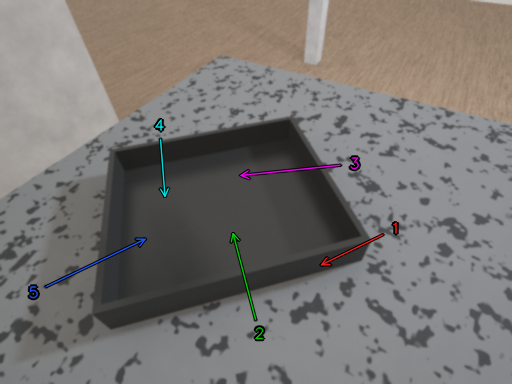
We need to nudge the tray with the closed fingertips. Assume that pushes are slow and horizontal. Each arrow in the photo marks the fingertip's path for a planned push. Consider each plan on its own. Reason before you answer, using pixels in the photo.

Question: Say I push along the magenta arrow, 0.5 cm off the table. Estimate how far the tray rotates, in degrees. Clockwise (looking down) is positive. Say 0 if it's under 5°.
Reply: Center of mass: [222, 203]
Path: [340, 165] to [240, 175]
Looking along the push, its line passes 2.9 cm right of the center of mass.
Pushing on the right turns it counterclockwise.
Answer: -19

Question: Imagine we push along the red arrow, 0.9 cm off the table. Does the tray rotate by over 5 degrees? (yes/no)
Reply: Center of mass: [222, 203]
Path: [383, 234] to [321, 264]
Looking along the push, its line passes 7.4 cm left of the center of mass.
Pushing on the left turns it clockwise.
Answer: yes
